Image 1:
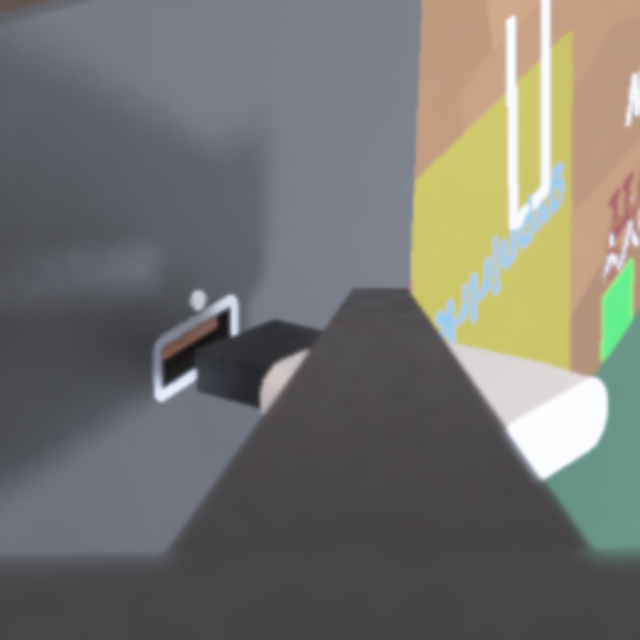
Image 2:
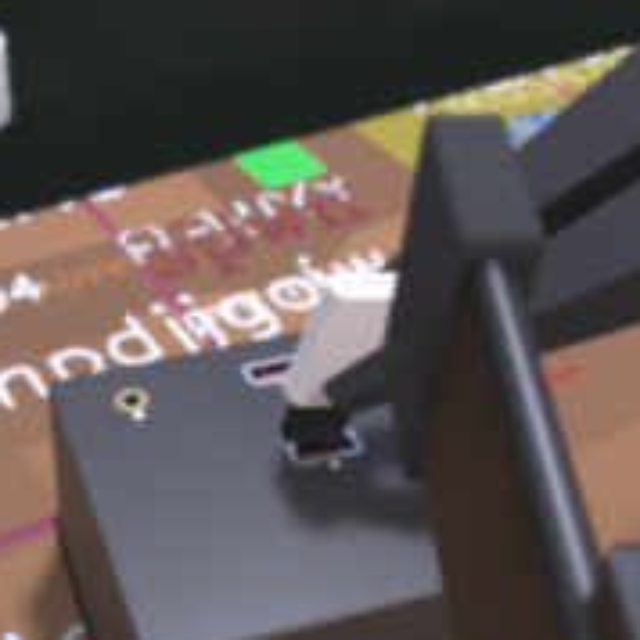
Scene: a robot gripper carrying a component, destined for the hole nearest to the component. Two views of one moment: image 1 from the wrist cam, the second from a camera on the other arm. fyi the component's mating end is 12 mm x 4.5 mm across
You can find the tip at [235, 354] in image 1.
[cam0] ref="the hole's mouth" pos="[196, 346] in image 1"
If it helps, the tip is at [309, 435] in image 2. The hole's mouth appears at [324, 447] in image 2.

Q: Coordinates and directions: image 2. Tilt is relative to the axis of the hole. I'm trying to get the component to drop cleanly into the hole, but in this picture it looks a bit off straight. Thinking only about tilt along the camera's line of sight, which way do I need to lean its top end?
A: Away from the camera

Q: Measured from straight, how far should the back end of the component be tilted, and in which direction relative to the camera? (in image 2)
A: 2°, away from the camera

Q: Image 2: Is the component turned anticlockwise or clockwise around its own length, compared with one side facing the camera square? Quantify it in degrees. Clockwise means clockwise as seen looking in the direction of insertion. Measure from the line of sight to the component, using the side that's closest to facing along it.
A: 36° anticlockwise

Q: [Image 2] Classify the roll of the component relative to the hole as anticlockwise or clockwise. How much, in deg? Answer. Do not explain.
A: 3° clockwise

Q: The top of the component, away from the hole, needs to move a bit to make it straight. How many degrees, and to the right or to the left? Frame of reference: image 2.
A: 13° to the left

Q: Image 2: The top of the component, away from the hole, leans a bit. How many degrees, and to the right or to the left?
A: 13° to the right

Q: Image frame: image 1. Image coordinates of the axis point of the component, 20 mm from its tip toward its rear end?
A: [383, 391]

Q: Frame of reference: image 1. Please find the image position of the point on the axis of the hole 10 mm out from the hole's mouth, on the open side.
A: [279, 369]

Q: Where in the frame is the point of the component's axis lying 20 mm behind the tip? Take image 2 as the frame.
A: [340, 364]

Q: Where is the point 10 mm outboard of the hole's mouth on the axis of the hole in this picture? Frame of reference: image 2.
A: [328, 409]

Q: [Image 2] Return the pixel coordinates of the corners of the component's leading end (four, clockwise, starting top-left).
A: [278, 428], [333, 426], [341, 442], [285, 445]

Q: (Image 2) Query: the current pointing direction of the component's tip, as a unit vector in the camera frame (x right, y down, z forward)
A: [-0.21, 0.75, 0.63]

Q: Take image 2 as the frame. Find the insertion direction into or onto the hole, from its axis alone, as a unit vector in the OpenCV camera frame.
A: [0.01, 0.81, 0.59]

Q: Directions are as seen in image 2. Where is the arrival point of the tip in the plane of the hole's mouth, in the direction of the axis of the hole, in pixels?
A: [309, 446]

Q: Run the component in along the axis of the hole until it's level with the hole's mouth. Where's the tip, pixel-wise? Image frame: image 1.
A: [212, 347]

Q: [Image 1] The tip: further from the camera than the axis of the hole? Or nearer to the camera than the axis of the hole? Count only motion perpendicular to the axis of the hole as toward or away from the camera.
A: further

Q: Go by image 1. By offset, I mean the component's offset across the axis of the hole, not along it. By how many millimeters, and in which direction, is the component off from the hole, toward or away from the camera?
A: 3.1 mm away from the camera
